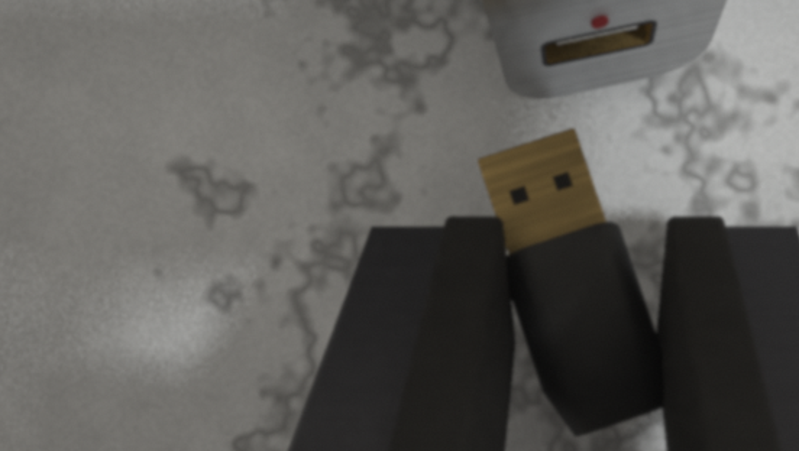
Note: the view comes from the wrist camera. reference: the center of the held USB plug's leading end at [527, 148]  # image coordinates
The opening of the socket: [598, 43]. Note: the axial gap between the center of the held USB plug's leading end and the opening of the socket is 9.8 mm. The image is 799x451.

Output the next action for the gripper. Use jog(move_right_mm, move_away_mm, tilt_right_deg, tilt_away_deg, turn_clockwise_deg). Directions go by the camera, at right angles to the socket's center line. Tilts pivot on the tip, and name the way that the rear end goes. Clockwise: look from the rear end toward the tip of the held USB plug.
jog(10.9, -1.2, -6, 0, 0)
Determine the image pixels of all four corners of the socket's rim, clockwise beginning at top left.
[544, 44], [653, 21], [649, 43], [547, 64]
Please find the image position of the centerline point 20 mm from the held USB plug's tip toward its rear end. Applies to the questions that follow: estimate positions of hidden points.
[580, 307]
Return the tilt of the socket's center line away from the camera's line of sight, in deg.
64.9
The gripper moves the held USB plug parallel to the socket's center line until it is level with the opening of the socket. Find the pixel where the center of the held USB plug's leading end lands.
[509, 69]
